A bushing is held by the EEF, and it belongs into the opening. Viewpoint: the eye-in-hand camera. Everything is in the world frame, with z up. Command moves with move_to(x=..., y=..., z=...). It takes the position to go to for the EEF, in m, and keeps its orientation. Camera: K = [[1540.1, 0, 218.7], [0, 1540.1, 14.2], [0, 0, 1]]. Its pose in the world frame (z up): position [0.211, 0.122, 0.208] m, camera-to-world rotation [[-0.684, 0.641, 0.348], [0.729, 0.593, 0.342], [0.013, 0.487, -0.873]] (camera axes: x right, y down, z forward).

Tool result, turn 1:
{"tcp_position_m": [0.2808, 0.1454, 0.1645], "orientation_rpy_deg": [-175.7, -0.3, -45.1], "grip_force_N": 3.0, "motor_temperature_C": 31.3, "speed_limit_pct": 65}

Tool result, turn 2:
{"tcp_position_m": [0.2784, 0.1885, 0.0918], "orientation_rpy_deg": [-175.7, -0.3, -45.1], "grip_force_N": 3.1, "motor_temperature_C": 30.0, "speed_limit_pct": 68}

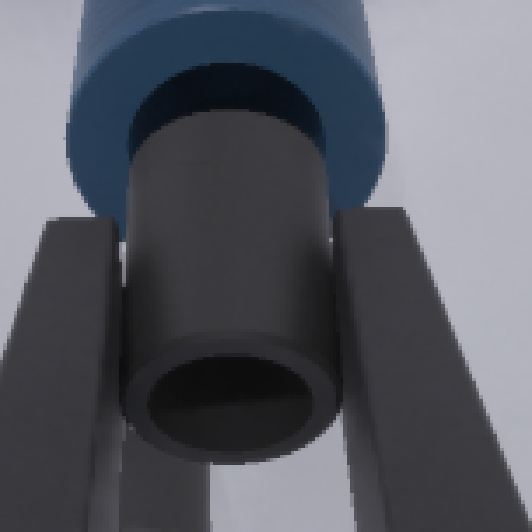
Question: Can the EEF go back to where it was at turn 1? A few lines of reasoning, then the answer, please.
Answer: Now at [0.2784, 0.1885, 0.0918]
Move by [0.0024, -0.0431, 0.0727]
x: 0.2784 + 0.0024 = 0.2808
y: 0.1885 - 0.0431 = 0.1454
z: 0.0918 + 0.0727 = 0.1645
Final answer: move_to(x=0.2808, y=0.1454, z=0.1645)
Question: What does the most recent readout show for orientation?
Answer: [-175.7, -0.3, -45.1]
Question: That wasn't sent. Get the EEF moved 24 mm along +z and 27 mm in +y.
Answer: move_to(x=0.2784, y=0.2155, z=0.1158)
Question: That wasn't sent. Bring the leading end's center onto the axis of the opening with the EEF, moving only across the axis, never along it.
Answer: move_to(x=0.2784, y=0.1885, z=0.0918)
